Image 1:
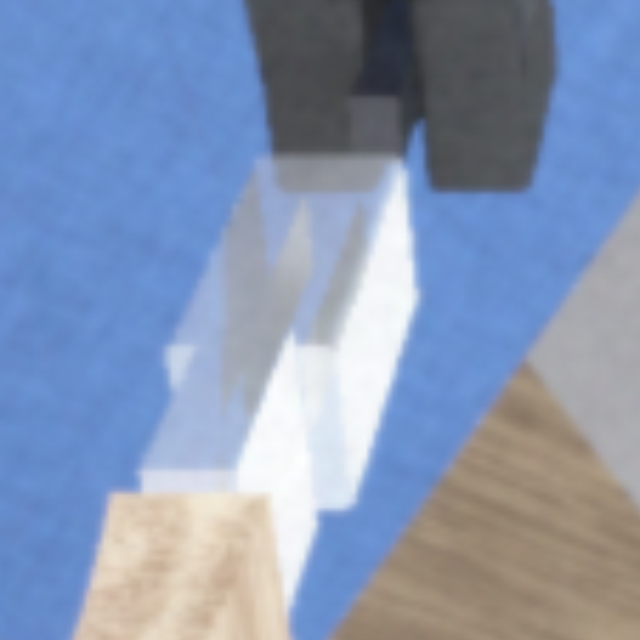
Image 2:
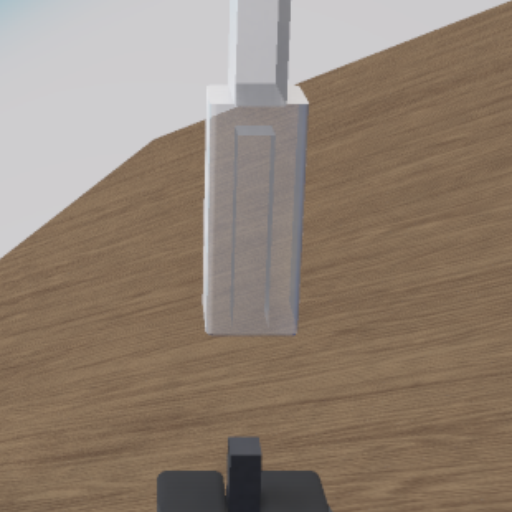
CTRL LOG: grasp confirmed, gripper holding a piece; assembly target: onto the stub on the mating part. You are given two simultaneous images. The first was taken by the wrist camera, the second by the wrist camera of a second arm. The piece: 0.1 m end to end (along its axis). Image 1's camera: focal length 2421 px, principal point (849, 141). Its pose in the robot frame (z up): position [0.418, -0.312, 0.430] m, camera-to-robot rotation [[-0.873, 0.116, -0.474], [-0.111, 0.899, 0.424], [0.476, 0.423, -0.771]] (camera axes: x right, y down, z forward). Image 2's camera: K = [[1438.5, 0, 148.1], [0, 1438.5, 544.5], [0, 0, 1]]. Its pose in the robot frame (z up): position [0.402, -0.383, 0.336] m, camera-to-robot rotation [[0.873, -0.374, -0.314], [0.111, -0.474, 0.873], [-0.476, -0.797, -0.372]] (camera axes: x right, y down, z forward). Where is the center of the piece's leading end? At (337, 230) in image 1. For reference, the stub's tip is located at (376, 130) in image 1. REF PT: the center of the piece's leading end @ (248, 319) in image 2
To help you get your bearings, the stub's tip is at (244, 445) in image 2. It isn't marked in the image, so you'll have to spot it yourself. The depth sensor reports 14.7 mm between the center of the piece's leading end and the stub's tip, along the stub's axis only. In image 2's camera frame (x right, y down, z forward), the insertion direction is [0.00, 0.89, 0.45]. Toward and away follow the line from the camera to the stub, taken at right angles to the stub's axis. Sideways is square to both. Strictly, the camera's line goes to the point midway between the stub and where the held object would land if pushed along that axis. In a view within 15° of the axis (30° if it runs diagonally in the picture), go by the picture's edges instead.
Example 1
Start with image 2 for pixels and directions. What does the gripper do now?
It's lined up and straight, so slide it straight on.
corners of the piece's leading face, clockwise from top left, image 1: (255, 154), (402, 154), (417, 304), (274, 304)
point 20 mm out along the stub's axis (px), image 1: (322, 270)
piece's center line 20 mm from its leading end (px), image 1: (274, 395)
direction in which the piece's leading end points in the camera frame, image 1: [0.00, -0.46, 0.89]
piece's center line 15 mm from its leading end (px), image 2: (253, 180)
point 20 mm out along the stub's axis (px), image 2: (250, 272)
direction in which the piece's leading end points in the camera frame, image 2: [0.00, 0.89, 0.45]
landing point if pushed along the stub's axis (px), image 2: (244, 445)
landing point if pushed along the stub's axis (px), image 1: (376, 130)
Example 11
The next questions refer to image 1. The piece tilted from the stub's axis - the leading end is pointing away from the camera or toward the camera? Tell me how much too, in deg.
0°
